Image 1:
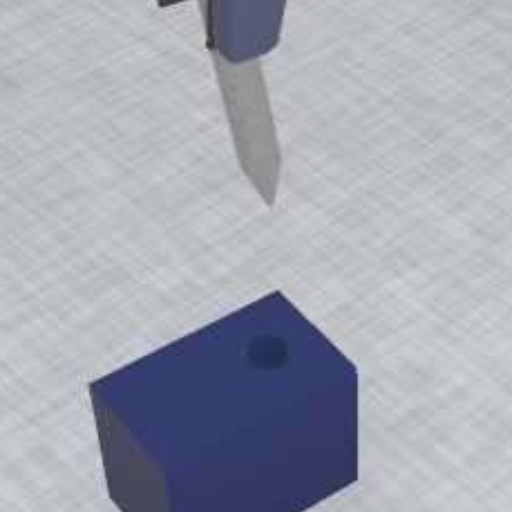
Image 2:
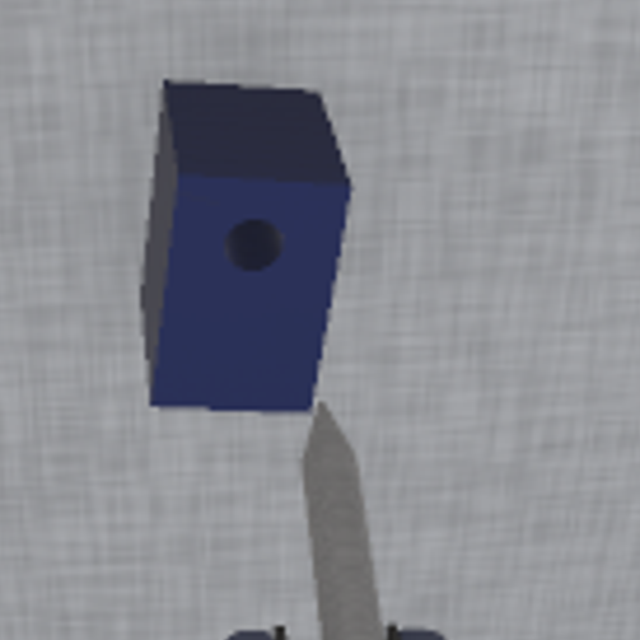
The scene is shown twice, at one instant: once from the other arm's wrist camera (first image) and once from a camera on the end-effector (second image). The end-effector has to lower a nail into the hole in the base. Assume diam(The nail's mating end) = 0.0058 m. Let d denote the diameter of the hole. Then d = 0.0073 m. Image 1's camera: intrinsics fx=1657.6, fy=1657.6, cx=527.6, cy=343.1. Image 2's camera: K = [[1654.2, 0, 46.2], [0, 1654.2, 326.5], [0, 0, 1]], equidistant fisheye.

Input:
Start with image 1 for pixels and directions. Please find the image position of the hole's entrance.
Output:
(267, 351)
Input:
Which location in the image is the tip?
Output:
(270, 204)
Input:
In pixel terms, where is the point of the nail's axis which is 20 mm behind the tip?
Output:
(244, 94)
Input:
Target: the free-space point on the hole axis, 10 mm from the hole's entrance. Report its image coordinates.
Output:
(263, 305)
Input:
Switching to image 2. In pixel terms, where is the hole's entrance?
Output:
(253, 245)
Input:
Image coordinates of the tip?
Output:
(321, 404)
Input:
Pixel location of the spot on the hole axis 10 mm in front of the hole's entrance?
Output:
(263, 289)
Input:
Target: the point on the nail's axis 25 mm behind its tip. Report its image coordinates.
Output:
(345, 586)
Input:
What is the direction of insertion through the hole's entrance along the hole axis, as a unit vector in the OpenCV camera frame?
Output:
[0.00, -0.55, 0.84]
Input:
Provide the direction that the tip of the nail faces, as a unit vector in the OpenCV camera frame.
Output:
[0.03, -0.65, 0.76]
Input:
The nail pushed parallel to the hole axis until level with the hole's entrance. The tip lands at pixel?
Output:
(283, 247)
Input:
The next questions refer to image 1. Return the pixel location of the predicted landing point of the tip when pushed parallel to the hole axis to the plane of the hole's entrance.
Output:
(280, 366)
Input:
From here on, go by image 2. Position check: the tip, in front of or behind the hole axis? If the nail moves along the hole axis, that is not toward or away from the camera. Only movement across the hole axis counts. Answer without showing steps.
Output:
behind
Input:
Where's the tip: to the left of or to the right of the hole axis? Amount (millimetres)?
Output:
right, 3.5 mm
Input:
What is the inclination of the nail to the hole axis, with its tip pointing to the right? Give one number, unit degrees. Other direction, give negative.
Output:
+4
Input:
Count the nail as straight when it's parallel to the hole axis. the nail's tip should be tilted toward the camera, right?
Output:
no
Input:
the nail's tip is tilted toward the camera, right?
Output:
yes
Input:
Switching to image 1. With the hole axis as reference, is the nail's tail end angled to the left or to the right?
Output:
left
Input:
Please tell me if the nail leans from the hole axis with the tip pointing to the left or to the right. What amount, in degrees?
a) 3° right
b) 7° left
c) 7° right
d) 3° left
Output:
c
